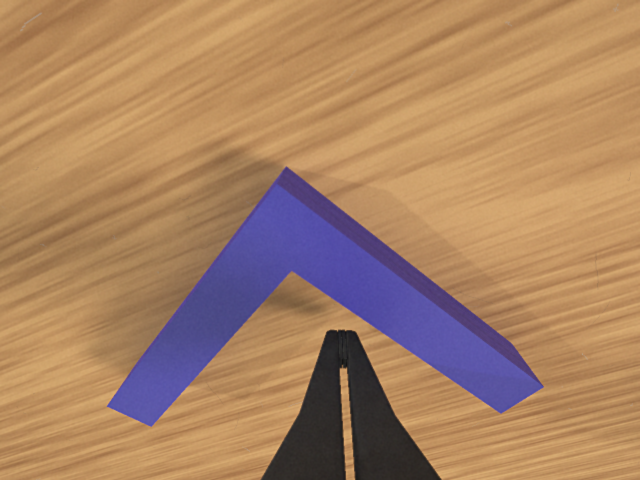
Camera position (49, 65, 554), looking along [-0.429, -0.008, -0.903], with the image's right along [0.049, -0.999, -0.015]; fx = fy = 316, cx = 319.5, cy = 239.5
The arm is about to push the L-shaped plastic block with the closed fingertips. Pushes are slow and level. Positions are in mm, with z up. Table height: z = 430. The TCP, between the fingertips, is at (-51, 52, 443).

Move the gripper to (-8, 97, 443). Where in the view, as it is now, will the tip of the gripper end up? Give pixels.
(235, 244)

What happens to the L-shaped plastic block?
It slides along with almost no turn.

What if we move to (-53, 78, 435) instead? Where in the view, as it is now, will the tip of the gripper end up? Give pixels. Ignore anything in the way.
(286, 324)

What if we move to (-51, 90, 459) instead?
(247, 356)

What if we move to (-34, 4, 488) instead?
(511, 404)

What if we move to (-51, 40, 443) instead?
(367, 335)

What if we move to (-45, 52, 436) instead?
(341, 313)
